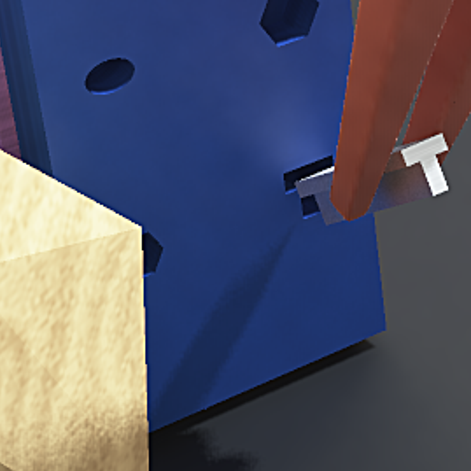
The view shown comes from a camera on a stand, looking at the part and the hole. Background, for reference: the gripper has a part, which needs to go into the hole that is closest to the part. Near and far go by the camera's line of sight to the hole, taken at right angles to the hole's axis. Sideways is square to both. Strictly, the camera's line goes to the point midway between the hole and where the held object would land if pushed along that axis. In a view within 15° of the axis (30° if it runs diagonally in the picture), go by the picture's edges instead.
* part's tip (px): [323, 198]
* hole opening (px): [311, 189]
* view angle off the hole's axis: 40°
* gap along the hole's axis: 3.5 mm
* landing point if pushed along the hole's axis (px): [311, 190]
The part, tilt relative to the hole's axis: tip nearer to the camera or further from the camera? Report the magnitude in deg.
further, 17°
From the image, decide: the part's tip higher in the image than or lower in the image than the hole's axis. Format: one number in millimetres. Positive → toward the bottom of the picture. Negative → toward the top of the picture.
0.0
